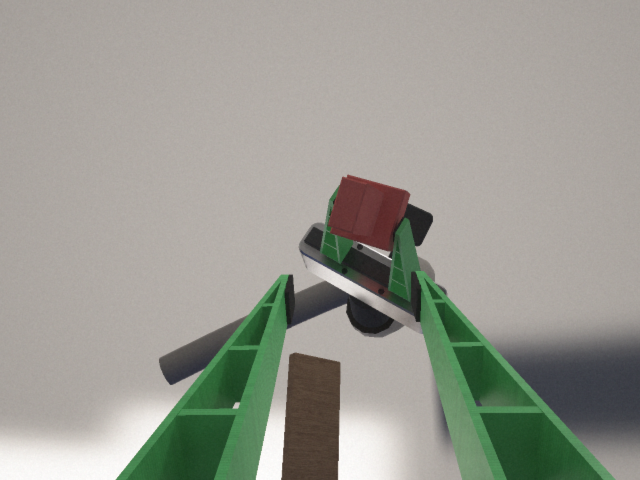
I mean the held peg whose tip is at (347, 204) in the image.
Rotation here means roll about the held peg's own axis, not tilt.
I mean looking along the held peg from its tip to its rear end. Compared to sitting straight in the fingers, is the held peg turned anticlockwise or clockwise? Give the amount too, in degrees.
Anticlockwise, 10.0 degrees
